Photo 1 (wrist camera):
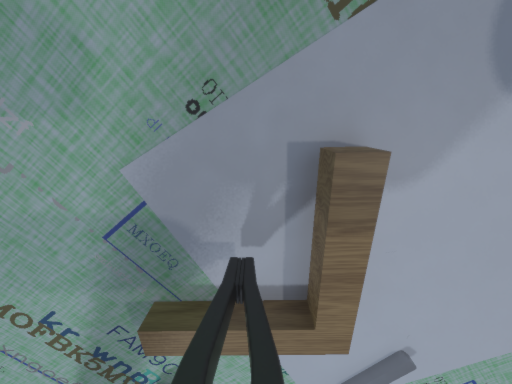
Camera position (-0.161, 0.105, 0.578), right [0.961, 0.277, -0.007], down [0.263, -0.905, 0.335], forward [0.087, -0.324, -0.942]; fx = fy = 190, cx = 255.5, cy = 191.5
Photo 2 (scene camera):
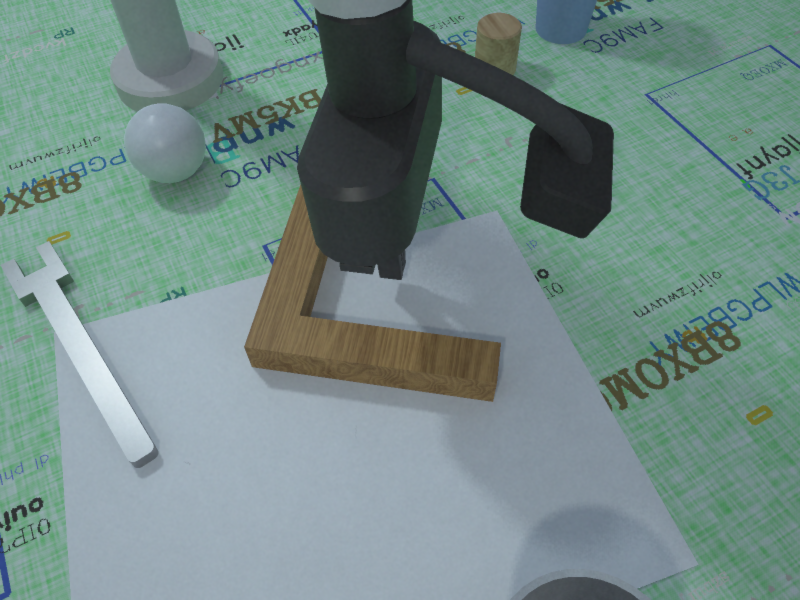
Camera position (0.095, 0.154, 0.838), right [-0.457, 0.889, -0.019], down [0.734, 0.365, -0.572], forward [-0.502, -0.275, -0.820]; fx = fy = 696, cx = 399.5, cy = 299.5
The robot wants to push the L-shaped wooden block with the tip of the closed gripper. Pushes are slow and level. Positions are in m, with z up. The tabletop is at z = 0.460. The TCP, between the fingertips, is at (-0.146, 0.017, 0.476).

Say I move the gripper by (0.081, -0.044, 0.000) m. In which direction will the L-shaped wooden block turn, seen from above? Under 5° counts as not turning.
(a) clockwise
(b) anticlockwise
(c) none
c

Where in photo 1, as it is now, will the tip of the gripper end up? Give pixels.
(328, 334)

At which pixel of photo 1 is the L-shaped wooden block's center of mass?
(282, 294)
